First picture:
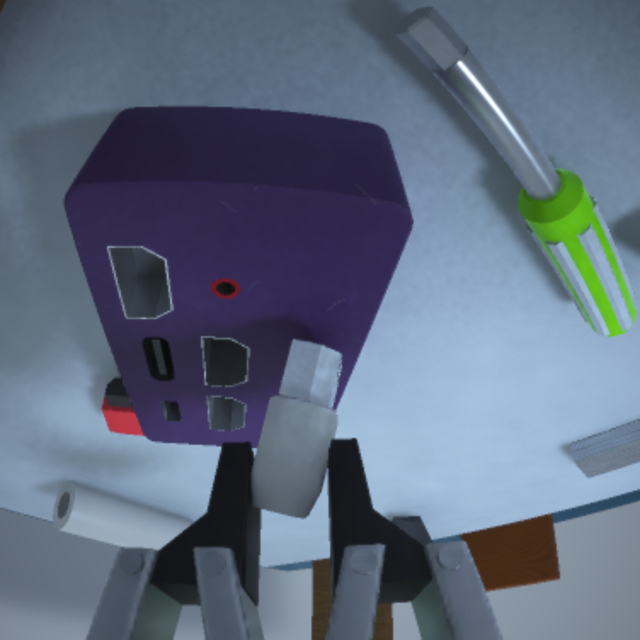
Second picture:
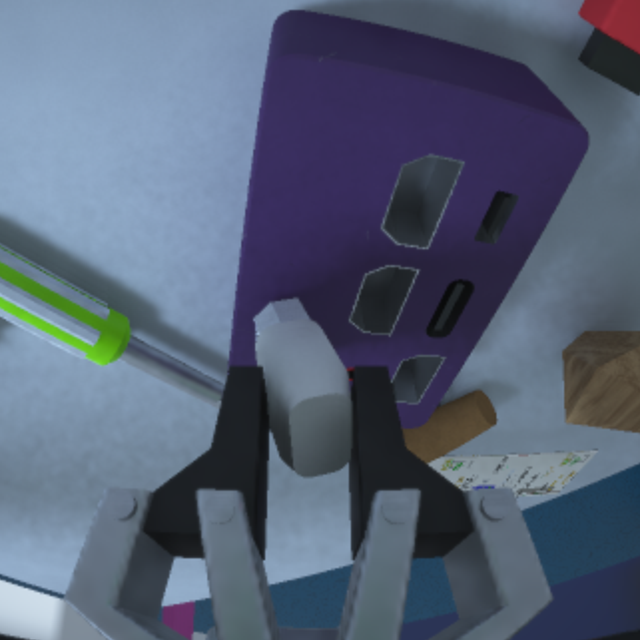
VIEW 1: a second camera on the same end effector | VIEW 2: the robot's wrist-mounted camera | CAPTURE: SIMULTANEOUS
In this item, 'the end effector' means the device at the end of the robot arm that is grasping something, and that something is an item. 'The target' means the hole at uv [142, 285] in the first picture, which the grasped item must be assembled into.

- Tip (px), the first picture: (319, 357)
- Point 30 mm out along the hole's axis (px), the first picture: (109, 419)
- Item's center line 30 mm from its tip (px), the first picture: (286, 491)
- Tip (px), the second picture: (278, 341)
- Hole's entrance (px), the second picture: (412, 379)
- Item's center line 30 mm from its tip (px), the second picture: (315, 422)
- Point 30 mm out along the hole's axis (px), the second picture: (428, 482)
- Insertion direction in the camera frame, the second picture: [-0.02, -0.78, 0.62]
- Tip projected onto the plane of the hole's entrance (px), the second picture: (278, 326)
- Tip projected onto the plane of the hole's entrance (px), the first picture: (319, 341)

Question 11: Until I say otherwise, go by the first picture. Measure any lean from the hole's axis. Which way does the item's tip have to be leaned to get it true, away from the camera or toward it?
Away

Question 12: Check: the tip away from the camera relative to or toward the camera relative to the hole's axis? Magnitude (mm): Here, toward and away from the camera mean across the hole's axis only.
Away, 13.0 mm

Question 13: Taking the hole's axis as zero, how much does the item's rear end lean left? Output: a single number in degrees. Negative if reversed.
+9.5

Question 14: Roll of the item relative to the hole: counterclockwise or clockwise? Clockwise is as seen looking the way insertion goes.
Counterclockwise

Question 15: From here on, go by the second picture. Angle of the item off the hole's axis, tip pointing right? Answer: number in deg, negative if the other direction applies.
-16.2

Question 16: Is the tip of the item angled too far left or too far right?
Too far left
